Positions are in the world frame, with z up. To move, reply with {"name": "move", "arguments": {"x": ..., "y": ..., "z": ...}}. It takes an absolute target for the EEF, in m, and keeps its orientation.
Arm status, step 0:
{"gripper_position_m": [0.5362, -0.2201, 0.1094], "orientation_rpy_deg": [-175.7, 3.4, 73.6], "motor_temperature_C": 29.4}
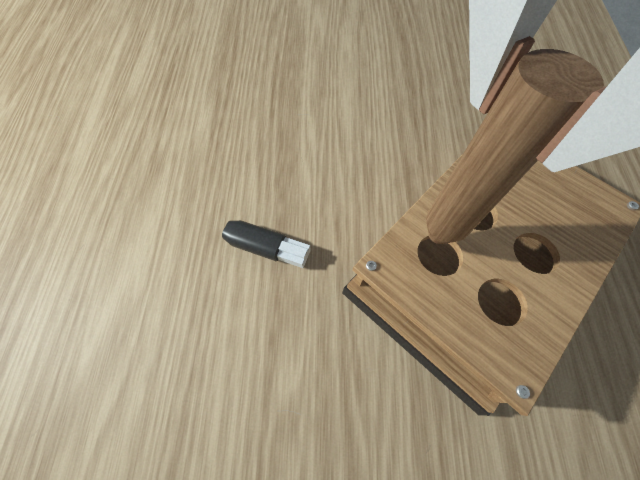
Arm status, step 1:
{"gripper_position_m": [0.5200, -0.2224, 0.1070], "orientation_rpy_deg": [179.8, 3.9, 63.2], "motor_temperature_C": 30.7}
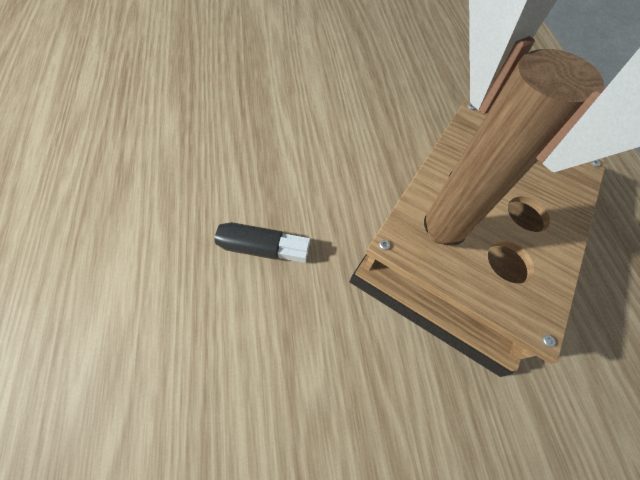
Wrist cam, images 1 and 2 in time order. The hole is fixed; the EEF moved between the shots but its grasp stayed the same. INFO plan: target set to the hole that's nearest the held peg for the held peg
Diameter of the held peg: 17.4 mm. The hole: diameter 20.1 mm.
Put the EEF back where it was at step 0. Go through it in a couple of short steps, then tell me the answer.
Now at [0.5200, -0.2224, 0.1070]
Move by [0.0162, 0.0023, 0.0024]
x: 0.5200 + 0.0162 = 0.5362
y: -0.2224 + 0.0023 = -0.2201
z: 0.1070 + 0.0024 = 0.1094
=> {"name": "move", "arguments": {"x": 0.5362, "y": -0.2201, "z": 0.1094}}
